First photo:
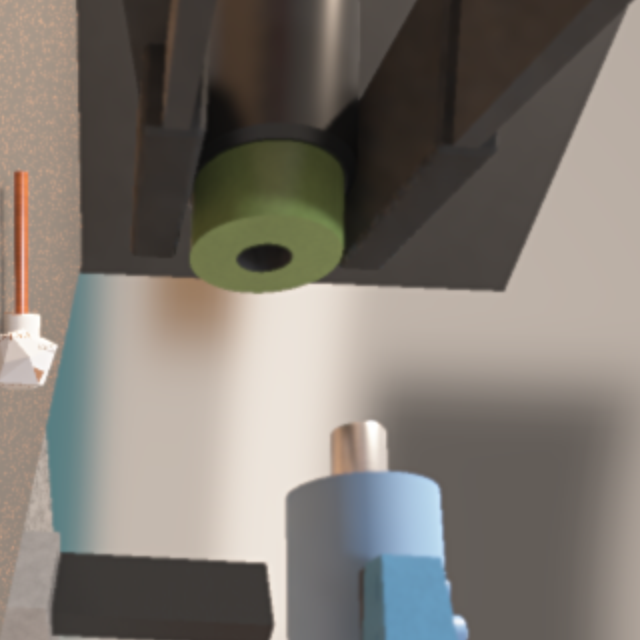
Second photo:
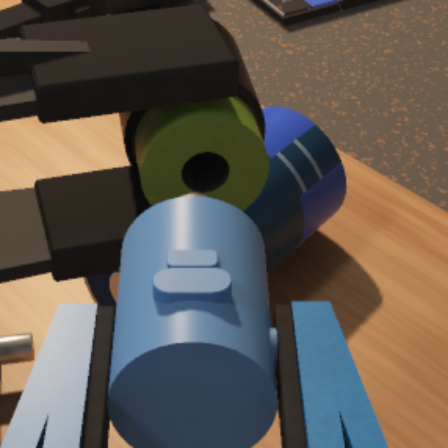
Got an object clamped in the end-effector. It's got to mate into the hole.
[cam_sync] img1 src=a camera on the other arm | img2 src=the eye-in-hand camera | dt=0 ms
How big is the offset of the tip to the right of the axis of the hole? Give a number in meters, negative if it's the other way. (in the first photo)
0.0114
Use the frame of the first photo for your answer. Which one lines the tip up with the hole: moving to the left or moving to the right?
Left
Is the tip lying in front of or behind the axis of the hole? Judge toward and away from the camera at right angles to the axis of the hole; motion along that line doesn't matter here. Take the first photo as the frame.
In front
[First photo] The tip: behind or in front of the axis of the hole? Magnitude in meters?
0.0020 m in front
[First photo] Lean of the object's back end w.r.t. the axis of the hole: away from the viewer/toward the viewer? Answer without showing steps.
Toward
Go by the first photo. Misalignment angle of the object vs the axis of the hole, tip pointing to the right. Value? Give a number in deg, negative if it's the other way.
-2
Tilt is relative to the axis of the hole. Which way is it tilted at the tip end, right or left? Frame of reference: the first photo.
left
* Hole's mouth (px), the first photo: (264, 258)
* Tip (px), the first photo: (357, 432)
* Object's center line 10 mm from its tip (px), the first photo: (360, 514)
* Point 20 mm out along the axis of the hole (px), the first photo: (259, 413)
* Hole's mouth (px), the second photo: (205, 172)
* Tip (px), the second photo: (193, 213)
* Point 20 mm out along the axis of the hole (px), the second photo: (229, 259)
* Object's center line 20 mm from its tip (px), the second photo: (193, 327)
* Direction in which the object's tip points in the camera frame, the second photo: [-0.02, -0.49, 0.87]
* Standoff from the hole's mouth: 0.0233 m
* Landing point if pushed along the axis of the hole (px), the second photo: (169, 114)
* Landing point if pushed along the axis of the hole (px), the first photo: (360, 241)
